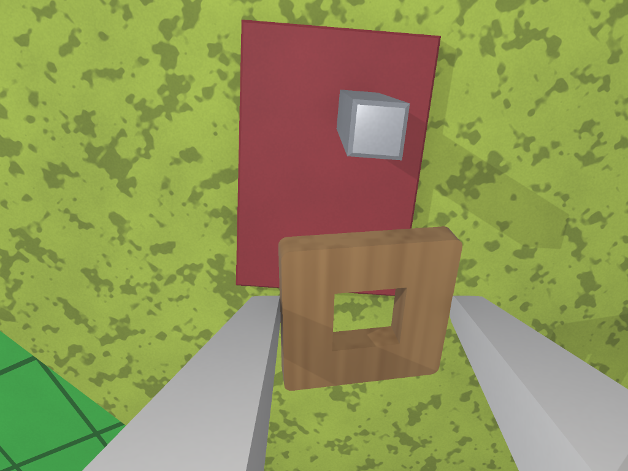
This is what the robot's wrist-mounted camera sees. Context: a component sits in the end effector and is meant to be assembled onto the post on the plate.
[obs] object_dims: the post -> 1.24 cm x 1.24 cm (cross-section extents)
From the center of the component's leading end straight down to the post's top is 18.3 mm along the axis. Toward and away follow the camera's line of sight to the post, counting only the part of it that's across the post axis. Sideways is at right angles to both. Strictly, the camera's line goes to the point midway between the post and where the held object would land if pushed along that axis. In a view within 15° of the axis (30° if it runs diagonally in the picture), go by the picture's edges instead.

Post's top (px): (378, 130)
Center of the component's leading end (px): (361, 302)
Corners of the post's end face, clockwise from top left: (357, 104), (405, 108), (398, 156), (352, 152)
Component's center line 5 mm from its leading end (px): (367, 318)
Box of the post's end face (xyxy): [352, 104, 405, 156]
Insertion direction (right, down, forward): [0.00, -0.33, 0.94]
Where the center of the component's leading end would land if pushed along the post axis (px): (354, 267)

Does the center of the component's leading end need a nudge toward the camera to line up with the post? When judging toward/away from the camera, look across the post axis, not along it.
Yes

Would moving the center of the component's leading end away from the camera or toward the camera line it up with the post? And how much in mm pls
Toward, 28.1 mm

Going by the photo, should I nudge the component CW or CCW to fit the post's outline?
Nudge it 4° CW.

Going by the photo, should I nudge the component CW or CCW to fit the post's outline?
Nudge it 4° CW.

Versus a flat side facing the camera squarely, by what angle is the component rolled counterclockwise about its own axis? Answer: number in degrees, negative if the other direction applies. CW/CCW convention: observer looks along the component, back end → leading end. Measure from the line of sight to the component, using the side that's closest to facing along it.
-22

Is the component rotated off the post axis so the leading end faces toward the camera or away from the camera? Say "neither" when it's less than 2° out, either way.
Toward

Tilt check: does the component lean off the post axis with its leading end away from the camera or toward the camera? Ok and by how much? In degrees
Toward, 12°
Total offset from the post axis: 32.6 mm
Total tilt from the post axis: 13°
